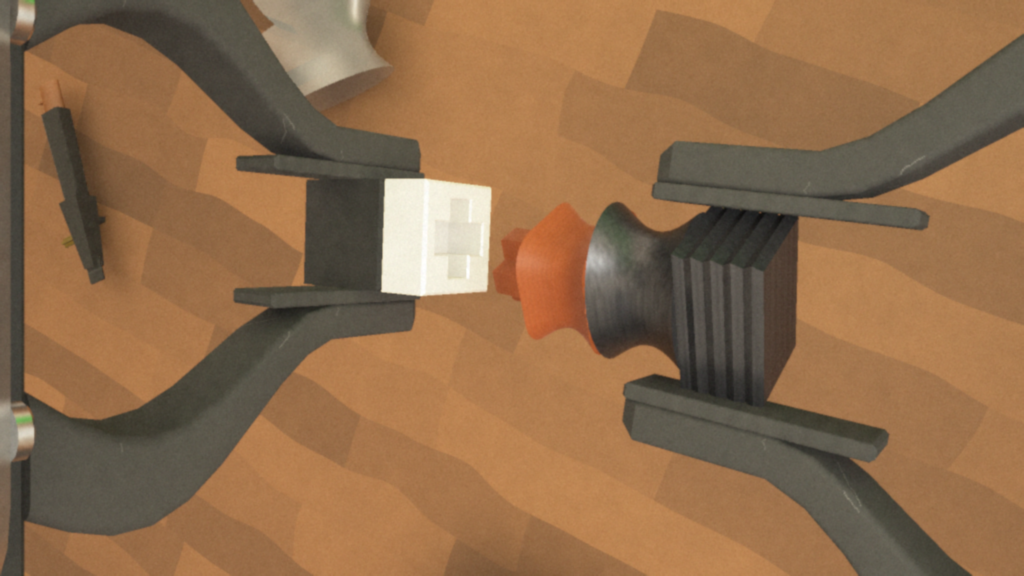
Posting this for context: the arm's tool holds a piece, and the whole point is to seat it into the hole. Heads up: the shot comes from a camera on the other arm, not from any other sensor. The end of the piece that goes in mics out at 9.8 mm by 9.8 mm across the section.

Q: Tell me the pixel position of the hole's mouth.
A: (459, 238)

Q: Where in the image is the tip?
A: (512, 264)

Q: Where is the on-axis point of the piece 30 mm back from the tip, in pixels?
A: (724, 302)

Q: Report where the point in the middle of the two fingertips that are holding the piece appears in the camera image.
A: (650, 289)

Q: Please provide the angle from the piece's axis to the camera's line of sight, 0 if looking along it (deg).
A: 57.7 degrees

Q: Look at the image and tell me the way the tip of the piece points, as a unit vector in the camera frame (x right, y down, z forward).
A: [-0.82, -0.17, 0.54]

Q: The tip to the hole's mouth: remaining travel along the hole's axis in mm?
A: 8 mm

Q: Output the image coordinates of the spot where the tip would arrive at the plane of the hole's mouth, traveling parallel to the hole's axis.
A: (465, 260)

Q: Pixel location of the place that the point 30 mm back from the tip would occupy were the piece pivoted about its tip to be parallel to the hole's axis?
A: (727, 278)

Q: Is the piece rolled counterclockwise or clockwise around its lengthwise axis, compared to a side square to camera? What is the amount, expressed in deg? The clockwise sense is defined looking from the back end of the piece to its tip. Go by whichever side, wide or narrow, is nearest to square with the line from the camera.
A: counterclockwise, 35.9 degrees

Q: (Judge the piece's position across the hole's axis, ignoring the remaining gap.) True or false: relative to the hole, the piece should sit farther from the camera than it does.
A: False

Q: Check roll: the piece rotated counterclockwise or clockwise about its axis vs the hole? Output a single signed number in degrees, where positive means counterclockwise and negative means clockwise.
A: 29.8

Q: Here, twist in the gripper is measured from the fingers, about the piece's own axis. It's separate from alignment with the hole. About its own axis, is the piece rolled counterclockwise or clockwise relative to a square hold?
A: counterclockwise
